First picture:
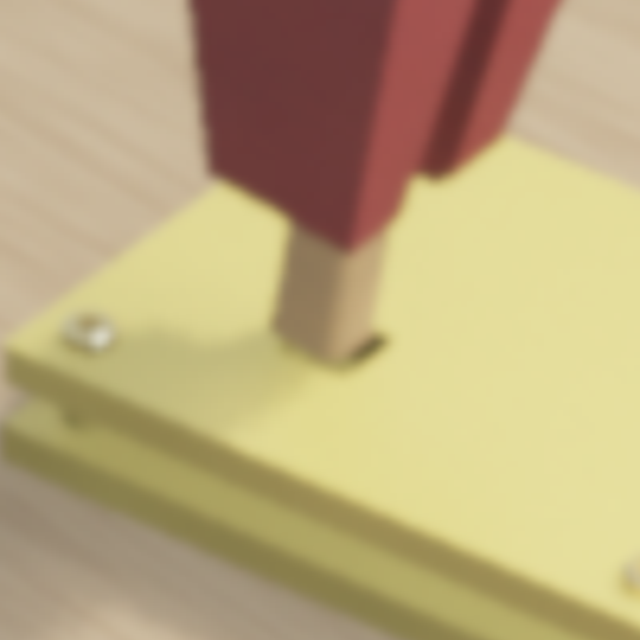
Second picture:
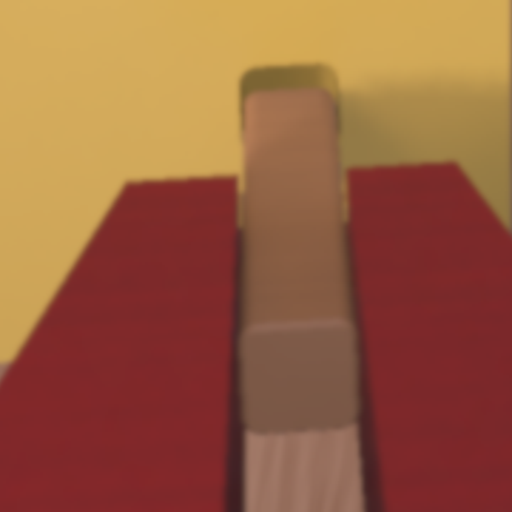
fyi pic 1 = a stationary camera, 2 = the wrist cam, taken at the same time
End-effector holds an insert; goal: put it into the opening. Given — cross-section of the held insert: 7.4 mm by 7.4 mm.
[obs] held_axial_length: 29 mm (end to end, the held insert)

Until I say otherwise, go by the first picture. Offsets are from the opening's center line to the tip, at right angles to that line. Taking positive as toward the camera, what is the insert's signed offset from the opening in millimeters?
-0.9 mm

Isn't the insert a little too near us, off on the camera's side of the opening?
No

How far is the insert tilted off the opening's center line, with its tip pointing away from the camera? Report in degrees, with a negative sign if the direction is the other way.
+4.6

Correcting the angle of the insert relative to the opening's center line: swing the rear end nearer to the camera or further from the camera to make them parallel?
further

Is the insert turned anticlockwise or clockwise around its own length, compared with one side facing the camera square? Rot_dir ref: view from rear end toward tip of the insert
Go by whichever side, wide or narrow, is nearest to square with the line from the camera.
clockwise

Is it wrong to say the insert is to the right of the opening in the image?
Yes

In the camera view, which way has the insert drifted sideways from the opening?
To the left
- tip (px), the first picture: [320, 330]
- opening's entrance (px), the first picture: [334, 342]
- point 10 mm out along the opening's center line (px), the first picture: [337, 248]
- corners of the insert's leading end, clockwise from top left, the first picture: [262, 330], [311, 293], [378, 331], [330, 368]
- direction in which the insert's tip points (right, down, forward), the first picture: [-0.06, 0.80, 0.59]
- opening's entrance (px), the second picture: [290, 109]
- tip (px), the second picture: [290, 130]
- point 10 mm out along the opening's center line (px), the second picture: [292, 194]
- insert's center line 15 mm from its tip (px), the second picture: [294, 241]
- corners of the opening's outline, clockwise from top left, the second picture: [239, 69], [337, 63], [340, 148], [243, 154]
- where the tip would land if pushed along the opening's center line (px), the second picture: [290, 125]
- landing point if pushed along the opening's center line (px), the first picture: [320, 336]

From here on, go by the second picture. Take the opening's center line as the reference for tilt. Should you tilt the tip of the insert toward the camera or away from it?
toward
